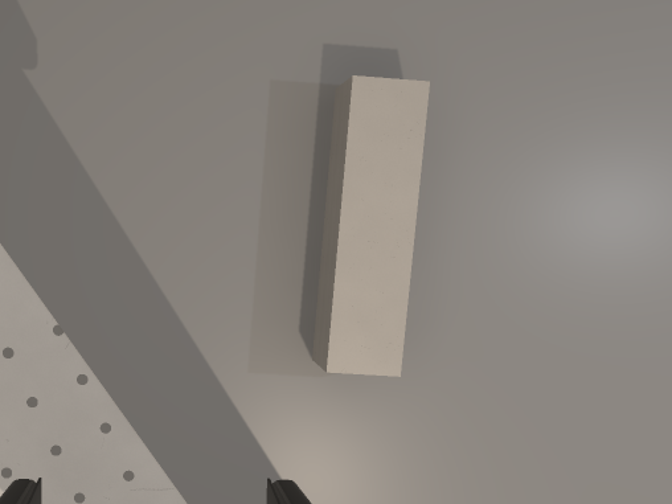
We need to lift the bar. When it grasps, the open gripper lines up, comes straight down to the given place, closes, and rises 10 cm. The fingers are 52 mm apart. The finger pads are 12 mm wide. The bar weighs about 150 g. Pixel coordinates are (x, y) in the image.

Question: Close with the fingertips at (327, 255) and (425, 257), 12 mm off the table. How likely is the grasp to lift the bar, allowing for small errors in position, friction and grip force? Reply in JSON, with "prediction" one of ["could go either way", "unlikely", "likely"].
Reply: {"prediction": "could go either way"}
